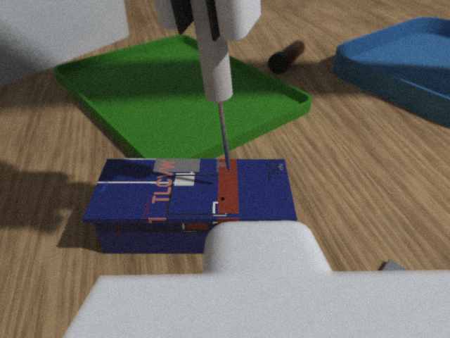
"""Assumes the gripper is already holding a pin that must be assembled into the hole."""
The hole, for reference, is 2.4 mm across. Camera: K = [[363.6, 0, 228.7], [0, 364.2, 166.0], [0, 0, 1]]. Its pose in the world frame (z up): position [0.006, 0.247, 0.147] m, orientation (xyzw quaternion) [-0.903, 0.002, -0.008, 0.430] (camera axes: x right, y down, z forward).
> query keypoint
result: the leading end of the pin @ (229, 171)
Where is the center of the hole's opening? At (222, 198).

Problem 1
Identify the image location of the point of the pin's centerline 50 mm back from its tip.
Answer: (216, 74)
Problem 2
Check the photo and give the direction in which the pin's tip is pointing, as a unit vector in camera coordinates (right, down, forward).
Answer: [0.10, 0.75, 0.66]
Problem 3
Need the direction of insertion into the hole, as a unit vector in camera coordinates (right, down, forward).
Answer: [-0.01, 0.78, 0.63]
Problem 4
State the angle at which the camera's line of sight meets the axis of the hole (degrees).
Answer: 46°
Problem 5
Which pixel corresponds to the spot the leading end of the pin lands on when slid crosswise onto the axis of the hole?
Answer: (222, 182)
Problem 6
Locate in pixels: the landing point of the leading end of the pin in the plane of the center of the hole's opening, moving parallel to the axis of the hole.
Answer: (228, 187)
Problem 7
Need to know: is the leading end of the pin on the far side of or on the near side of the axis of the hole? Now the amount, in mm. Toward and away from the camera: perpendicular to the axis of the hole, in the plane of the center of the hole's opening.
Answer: far side, 8 mm
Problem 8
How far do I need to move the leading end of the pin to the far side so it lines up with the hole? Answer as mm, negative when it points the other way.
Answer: -8
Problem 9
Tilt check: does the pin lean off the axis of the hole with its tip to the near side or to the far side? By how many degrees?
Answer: far side, 2°
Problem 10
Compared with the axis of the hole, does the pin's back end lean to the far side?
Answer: no
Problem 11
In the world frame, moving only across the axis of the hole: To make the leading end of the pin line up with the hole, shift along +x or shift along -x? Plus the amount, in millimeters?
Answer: -x, 3 mm
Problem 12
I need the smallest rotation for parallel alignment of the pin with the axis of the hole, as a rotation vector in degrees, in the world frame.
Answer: [-2, 6, 0]
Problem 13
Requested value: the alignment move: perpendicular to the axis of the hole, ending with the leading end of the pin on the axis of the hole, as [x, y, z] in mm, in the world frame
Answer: [-3.2, -7.9, 0.0]
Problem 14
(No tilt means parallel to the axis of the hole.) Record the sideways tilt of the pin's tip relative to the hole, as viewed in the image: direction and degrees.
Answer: Right, 6°
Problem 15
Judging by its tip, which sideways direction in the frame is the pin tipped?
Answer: Right
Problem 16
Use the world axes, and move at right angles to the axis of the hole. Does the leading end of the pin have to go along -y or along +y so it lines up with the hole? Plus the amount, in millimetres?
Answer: -y, 8 mm
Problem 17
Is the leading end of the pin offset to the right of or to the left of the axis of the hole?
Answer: right
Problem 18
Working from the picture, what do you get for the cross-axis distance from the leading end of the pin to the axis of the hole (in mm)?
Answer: 8 mm
